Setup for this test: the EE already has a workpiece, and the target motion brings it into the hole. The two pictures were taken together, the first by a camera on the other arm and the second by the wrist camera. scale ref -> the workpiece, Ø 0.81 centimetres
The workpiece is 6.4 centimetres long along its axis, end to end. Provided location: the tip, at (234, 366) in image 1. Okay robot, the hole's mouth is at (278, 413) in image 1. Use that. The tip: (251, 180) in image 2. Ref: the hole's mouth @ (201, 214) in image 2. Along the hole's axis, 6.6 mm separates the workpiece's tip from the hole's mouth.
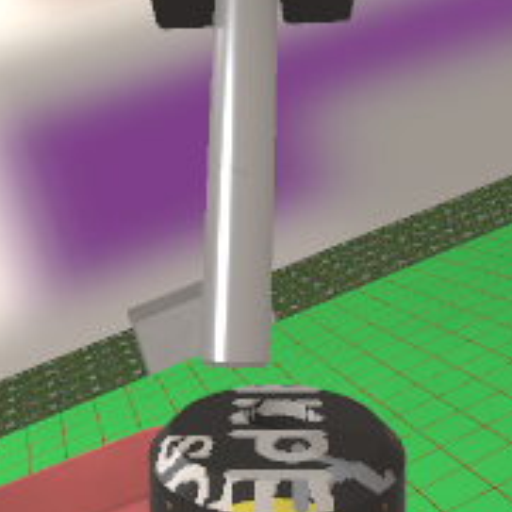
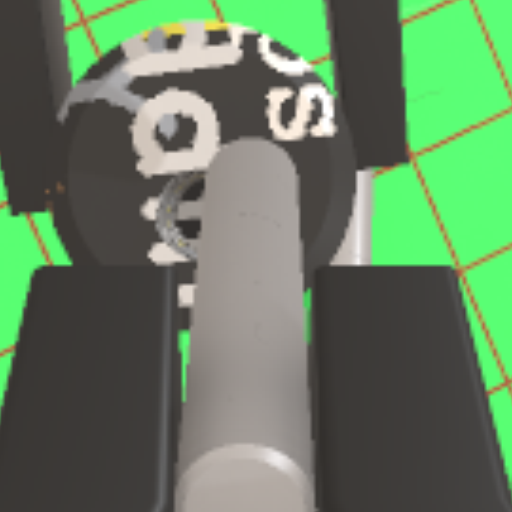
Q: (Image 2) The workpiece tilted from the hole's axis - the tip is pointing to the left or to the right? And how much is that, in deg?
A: 0.9° left

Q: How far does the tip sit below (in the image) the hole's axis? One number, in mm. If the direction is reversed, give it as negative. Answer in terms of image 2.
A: -3.0

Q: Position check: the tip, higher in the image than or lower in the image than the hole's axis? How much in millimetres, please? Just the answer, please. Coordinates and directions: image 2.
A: 3.0 mm higher

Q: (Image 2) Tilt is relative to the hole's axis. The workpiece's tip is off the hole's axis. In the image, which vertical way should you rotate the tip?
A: Down

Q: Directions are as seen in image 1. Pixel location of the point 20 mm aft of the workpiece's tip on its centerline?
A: (240, 190)

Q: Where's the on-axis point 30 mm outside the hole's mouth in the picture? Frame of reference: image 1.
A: (277, 158)

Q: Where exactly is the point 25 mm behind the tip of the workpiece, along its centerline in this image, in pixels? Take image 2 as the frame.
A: (249, 277)

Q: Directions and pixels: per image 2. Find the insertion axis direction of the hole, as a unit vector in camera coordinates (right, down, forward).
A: [0.01, -0.04, 1.00]

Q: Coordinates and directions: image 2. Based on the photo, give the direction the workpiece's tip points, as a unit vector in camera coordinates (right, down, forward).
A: [-0.01, -0.35, 0.94]

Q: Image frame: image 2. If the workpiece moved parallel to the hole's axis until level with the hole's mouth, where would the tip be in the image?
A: (252, 181)

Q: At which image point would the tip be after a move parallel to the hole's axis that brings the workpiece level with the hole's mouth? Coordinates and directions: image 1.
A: (235, 422)

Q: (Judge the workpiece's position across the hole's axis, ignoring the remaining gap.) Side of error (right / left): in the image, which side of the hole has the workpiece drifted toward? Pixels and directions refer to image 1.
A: Left

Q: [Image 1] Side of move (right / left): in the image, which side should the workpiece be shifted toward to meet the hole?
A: Right

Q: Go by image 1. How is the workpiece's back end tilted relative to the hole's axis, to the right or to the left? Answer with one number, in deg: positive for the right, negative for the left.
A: +1.9

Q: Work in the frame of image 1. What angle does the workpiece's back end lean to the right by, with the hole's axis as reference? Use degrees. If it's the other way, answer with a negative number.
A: +1.9

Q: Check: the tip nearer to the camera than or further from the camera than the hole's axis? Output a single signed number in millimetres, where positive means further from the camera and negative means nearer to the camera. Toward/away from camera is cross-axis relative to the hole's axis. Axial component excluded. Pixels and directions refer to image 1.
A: -2.3
